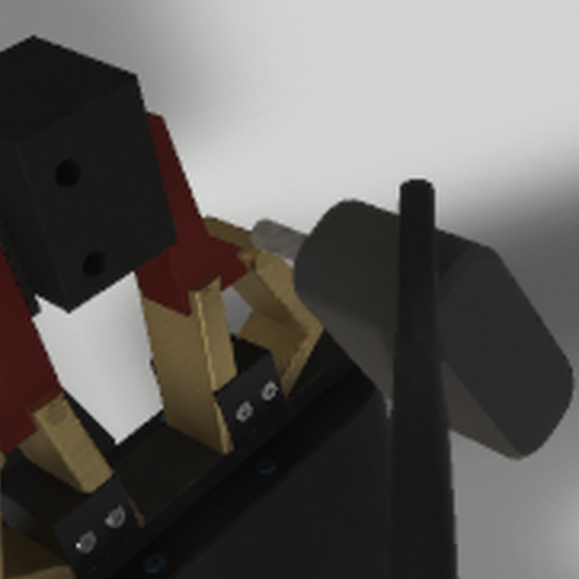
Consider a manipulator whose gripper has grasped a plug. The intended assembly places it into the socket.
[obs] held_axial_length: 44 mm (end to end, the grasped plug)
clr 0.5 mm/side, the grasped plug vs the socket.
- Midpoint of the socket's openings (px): (82, 219)
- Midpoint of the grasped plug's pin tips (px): (293, 269)
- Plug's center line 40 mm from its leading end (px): (487, 353)
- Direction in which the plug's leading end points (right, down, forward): [-0.71, -0.31, 0.63]
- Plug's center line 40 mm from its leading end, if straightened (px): (504, 365)
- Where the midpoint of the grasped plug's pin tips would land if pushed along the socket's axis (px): (79, 172)

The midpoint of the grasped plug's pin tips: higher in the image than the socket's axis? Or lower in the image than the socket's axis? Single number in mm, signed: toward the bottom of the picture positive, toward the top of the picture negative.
-7.2

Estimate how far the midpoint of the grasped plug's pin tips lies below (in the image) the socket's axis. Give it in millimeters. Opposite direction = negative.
-7.2

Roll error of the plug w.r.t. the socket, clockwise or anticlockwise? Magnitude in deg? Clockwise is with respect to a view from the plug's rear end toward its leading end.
Anticlockwise, 24 degrees

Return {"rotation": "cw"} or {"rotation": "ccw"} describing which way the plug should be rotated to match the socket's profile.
{"rotation": "cw"}

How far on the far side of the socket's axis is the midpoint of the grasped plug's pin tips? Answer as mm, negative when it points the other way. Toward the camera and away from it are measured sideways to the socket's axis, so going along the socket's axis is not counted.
-5.1

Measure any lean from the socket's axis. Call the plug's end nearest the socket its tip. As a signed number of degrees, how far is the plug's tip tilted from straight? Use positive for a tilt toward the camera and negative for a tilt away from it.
-7°

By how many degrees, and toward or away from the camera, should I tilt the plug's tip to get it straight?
7 degrees, toward the camera.

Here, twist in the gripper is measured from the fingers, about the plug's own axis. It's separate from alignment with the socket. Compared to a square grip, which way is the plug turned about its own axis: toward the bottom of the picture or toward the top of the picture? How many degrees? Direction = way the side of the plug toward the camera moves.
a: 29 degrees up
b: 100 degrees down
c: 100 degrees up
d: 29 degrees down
d

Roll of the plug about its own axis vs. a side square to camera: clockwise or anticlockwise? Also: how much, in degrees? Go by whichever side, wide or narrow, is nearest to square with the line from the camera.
Clockwise, 19 degrees

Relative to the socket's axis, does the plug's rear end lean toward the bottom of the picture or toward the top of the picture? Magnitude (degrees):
Up, 1 degree
